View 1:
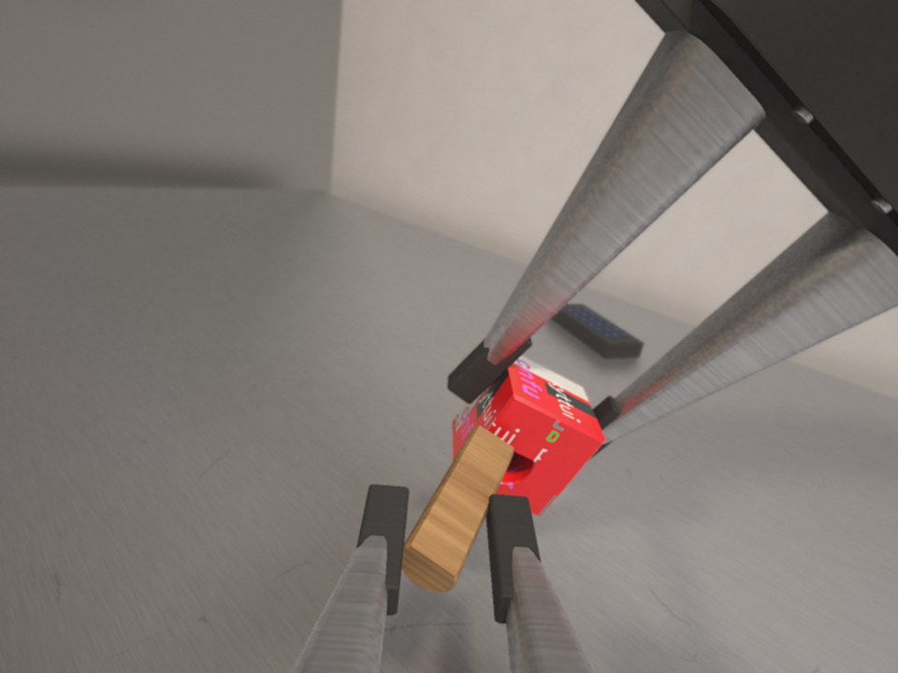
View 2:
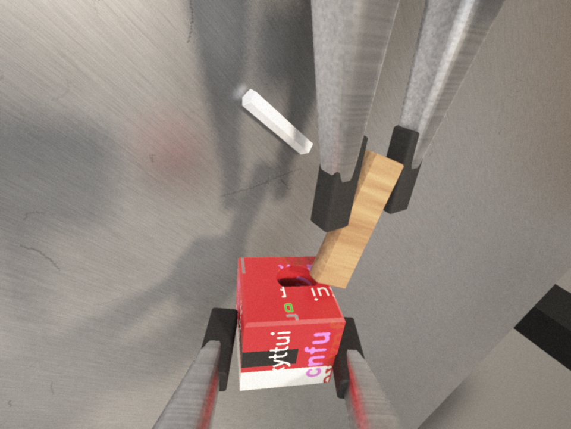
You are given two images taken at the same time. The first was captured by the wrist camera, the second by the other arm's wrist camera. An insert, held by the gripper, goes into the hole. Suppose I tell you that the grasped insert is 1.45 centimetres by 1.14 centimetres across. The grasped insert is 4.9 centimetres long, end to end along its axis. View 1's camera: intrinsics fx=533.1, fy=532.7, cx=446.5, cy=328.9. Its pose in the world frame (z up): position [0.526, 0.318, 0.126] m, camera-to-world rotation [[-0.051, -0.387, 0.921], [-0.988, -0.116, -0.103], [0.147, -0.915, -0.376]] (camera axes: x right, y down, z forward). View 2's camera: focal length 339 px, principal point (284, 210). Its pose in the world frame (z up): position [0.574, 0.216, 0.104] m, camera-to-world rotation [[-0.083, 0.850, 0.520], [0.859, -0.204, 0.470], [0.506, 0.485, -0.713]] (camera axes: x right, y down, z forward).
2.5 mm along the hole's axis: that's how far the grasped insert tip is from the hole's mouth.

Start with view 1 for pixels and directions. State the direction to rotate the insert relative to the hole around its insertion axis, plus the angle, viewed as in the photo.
clockwise, 4°
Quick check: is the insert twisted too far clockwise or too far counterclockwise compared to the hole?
counterclockwise
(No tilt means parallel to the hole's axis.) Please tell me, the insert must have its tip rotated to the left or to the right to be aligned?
To the left.
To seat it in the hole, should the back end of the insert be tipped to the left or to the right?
right
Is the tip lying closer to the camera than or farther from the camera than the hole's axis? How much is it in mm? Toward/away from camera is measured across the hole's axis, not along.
closer, 10.4 mm
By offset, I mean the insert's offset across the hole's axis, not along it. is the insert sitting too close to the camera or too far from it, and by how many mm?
too close to the camera, 10.4 mm
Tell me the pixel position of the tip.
(491, 444)
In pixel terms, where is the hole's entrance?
(509, 464)
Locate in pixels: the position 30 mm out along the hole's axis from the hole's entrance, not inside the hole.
(520, 537)
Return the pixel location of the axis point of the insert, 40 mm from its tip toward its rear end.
(441, 540)
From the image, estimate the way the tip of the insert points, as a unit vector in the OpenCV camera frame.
[0.37, -0.39, 0.84]
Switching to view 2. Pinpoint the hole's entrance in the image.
(296, 277)
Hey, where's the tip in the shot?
(326, 280)
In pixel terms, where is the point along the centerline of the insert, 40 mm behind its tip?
(372, 181)
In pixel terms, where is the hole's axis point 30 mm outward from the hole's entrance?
(307, 208)
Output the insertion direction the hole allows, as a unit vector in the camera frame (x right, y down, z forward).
[-0.11, 0.88, 0.47]
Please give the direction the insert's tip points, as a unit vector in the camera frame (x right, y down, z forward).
[-0.37, 0.90, 0.21]
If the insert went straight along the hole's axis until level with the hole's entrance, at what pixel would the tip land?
(325, 285)
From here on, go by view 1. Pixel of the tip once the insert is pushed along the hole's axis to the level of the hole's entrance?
(490, 439)
